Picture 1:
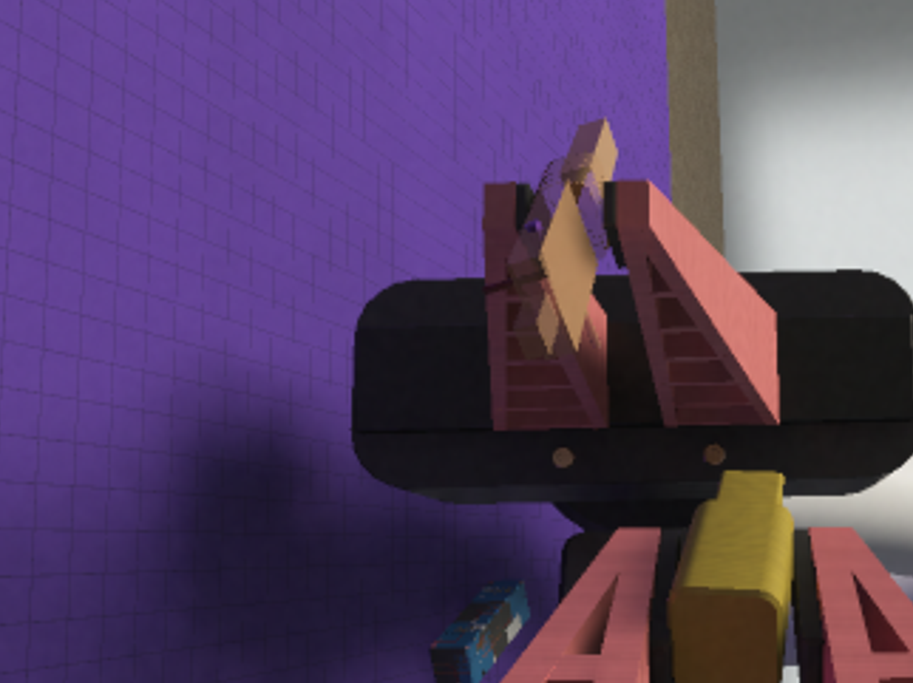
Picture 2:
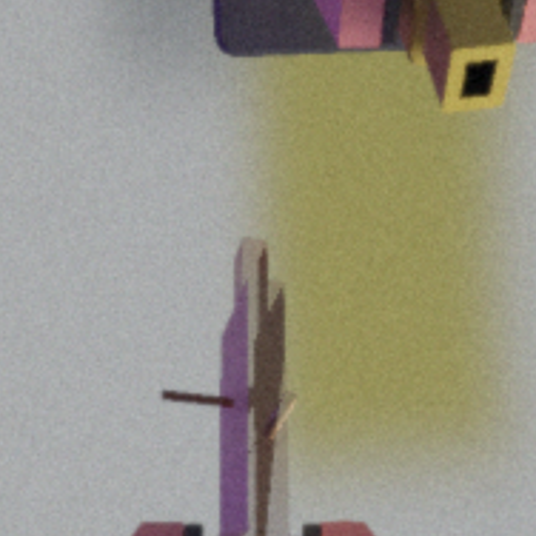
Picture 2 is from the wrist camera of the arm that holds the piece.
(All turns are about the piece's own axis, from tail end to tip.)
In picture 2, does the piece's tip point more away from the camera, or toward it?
Away
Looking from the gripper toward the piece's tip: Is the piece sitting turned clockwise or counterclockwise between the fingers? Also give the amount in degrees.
15 degrees clockwise
